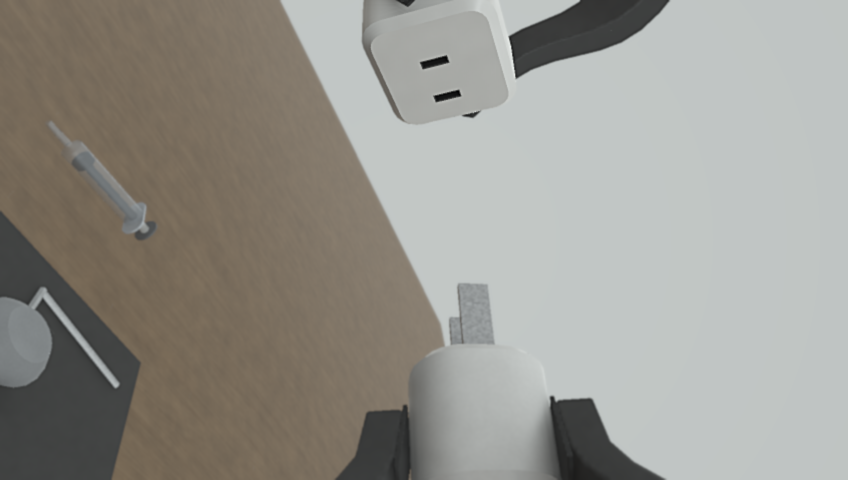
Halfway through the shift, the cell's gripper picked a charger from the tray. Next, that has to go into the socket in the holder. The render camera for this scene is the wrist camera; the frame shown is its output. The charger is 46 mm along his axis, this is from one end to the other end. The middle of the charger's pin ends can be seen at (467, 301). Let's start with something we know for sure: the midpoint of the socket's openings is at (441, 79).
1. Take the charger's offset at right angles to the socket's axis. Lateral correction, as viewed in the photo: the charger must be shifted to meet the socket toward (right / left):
Left
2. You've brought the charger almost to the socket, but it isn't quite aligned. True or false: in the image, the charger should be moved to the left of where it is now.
True
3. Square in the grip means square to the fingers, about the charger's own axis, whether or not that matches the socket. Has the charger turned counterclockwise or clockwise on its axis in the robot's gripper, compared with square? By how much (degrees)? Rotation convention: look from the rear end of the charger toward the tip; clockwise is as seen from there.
12° clockwise
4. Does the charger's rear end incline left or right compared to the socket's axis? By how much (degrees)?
1° right
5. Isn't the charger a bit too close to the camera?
No
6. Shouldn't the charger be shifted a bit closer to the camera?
Yes
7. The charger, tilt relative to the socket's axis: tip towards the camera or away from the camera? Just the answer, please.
away
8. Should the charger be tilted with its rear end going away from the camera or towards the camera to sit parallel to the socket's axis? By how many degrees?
4° away
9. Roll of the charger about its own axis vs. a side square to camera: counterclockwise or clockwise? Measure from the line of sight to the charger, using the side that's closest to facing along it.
clockwise
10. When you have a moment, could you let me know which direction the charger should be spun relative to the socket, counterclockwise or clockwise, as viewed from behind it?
Counterclockwise
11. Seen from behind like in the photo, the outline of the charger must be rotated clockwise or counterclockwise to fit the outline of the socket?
counterclockwise
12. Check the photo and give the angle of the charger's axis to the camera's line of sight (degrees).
55
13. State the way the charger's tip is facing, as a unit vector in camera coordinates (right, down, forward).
[-0.04, -0.77, 0.64]
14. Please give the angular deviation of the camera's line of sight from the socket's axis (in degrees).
42
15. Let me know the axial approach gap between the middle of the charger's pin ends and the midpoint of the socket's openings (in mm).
70.2
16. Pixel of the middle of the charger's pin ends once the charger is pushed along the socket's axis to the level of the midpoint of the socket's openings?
(452, 81)
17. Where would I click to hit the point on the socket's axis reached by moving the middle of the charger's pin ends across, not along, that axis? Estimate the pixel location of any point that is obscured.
(453, 300)
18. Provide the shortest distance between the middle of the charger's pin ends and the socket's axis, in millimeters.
3.1
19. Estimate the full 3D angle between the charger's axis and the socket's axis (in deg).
4
